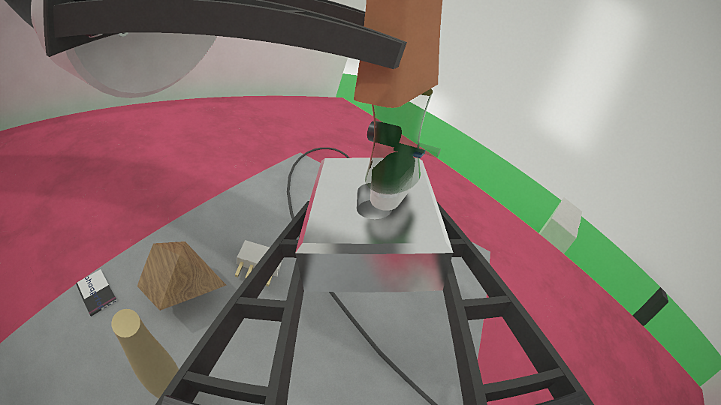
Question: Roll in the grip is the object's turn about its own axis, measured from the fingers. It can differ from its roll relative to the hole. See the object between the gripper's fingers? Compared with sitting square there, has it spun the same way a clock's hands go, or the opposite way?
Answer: It has spun the same way as a clock's hands, by 8°.

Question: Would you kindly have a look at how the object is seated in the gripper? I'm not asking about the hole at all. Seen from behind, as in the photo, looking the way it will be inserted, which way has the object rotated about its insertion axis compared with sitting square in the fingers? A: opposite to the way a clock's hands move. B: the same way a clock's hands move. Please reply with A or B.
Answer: B

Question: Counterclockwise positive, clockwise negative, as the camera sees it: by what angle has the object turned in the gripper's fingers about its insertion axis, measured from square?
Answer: -8°

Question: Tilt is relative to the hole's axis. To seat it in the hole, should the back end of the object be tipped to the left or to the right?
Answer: left

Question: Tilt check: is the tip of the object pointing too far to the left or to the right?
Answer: left

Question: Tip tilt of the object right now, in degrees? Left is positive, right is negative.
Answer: +3°

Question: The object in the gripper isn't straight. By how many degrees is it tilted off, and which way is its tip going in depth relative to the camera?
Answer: 2°, tip away from the camera

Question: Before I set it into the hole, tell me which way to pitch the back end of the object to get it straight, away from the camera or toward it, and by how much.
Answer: Away from the camera by 2°

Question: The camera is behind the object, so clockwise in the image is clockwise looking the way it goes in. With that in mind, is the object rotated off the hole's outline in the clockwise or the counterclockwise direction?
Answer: It's rotated off in the clockwise direction.

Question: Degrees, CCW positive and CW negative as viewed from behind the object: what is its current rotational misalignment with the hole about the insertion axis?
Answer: -29°

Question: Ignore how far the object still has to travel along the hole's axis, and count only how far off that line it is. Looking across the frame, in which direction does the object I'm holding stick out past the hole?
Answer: To the right.
